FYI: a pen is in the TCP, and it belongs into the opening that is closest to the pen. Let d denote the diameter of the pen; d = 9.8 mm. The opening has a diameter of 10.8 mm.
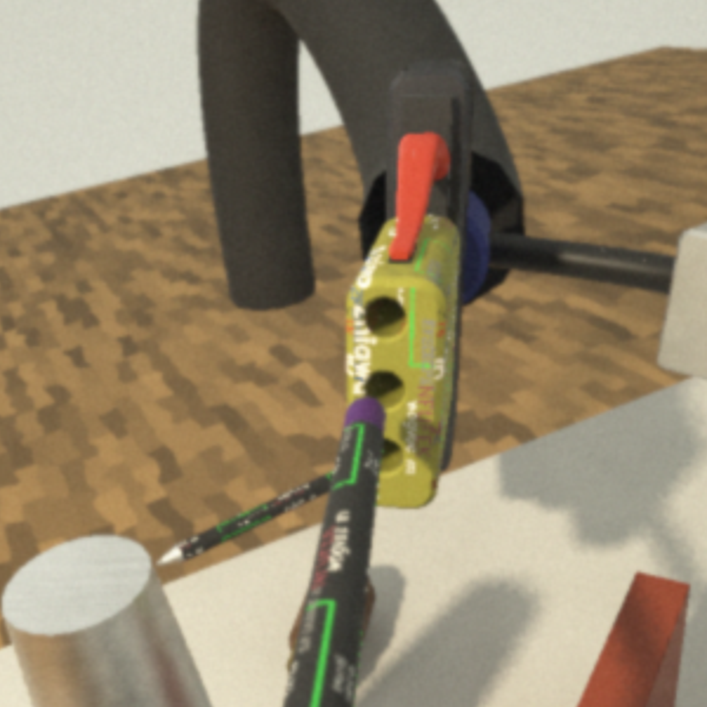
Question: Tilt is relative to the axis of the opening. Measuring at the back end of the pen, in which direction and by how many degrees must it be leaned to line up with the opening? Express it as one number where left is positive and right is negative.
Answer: +3.7°
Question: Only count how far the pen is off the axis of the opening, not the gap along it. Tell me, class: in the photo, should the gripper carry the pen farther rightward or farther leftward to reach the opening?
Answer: It should carry it farther rightward.
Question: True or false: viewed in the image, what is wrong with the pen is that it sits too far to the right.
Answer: False
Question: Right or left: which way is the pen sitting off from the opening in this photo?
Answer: left
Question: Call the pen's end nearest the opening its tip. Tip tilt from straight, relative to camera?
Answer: 3.6° away from the camera.
